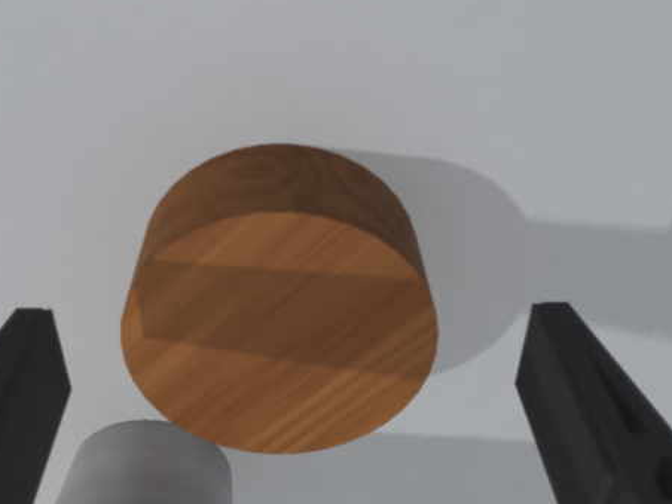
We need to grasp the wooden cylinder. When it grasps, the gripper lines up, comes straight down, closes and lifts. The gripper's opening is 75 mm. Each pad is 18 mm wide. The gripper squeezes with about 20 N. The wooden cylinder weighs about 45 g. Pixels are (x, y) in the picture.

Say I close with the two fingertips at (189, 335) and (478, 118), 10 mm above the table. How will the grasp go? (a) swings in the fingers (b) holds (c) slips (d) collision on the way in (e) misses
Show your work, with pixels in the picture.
Way in: a finger hits the wooden cylinder at (207, 411).
Answer: d
